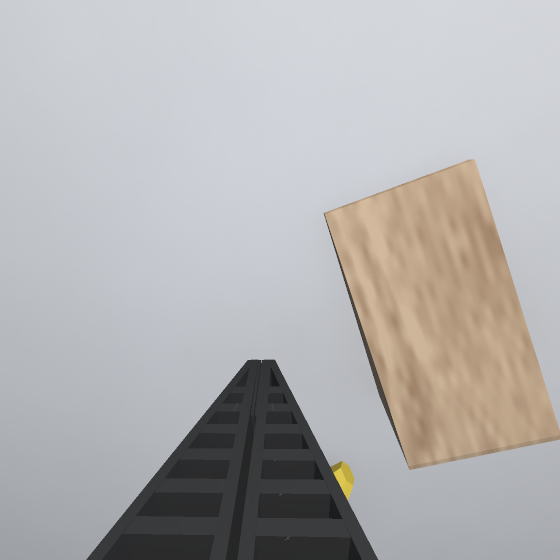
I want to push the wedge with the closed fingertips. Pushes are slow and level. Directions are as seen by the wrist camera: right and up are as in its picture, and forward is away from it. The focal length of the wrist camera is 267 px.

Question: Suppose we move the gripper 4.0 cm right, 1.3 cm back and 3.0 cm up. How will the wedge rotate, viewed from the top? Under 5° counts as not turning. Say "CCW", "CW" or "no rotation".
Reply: CW

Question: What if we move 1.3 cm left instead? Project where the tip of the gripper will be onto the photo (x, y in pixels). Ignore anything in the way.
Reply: [227, 375]

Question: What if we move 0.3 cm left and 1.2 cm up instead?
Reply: [253, 342]
